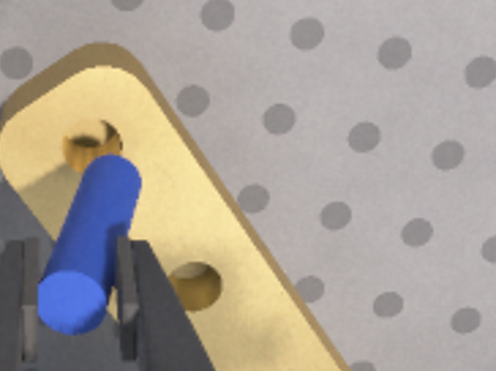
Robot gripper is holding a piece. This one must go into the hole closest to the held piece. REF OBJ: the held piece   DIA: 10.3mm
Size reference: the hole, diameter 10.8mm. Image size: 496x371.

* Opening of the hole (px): (92, 146)
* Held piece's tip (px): (112, 182)
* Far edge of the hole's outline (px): (94, 174)
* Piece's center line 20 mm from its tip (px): (94, 233)
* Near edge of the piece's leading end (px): (109, 154)
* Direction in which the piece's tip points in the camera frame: [0.18, -0.45, 0.88]
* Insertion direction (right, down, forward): [0.00, -0.45, 0.89]
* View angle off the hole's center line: 22°
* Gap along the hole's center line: 9.2 mm
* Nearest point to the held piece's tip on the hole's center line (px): (93, 167)
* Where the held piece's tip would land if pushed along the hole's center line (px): (109, 161)
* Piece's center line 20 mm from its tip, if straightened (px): (117, 233)

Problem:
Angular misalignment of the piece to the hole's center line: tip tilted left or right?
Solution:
Right

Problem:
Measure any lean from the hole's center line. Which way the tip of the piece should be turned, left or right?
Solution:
It should be turned to the left.

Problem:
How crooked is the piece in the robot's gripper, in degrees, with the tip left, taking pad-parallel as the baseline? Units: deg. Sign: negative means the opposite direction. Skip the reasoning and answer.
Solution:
-10

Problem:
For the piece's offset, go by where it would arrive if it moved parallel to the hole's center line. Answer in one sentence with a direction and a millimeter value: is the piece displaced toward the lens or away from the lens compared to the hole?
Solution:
It is displaced 3.1 mm away from the lens.
